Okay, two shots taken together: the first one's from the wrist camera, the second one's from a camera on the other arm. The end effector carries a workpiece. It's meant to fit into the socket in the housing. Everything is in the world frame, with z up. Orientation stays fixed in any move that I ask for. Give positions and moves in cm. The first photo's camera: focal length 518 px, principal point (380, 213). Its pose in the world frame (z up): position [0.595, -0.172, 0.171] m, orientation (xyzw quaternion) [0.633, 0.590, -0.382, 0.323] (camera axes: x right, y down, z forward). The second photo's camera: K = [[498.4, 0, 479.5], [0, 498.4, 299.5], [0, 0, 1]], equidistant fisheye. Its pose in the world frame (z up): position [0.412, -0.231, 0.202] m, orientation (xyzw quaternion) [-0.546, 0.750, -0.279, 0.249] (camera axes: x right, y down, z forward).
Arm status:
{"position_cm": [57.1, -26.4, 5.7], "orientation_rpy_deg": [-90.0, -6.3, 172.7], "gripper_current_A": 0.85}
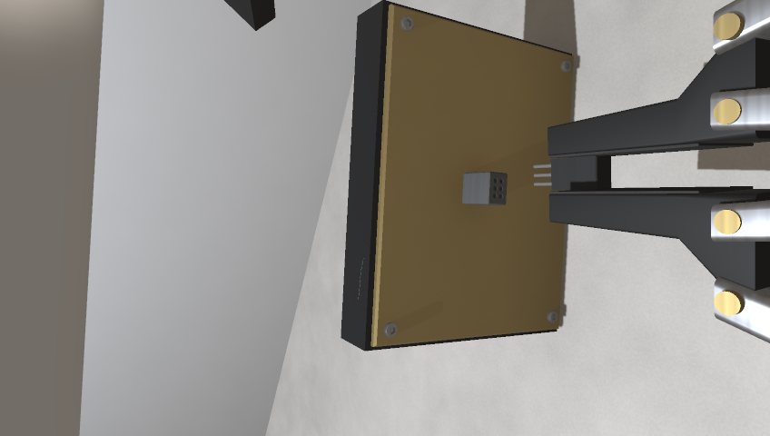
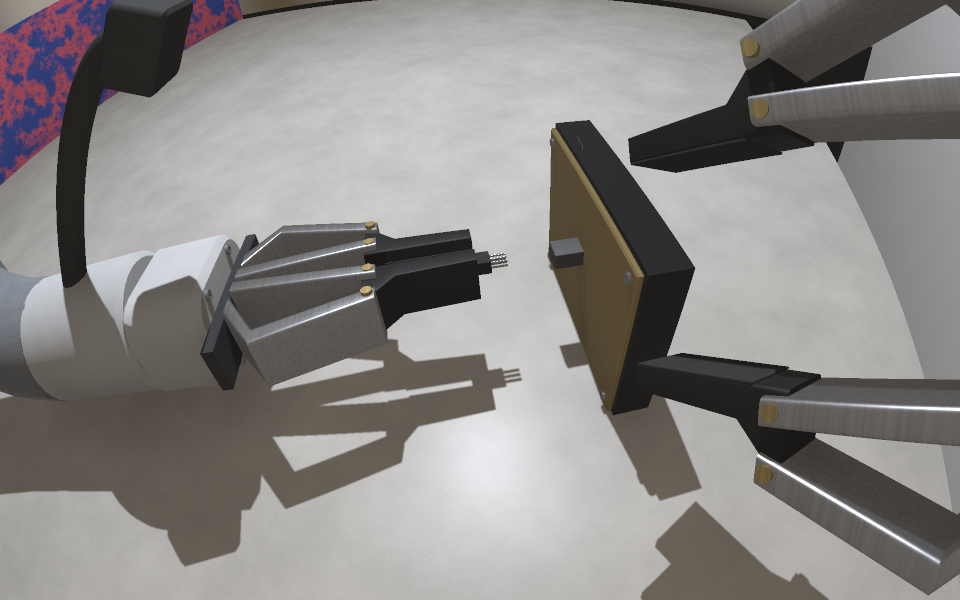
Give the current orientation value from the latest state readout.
[-90.0, -6.3, 172.7]
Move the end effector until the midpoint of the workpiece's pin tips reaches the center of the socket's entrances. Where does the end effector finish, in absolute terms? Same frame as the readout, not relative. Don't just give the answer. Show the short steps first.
Now at [57.1, -26.4, 5.7]
Move by [0.1, -2.2, -0.5]
x: 57.1 + 0.1 = 57.2
y: -26.4 - 2.2 = -28.6
z: 5.7 - 0.5 = 5.2
Answer: [57.2, -28.6, 5.2]
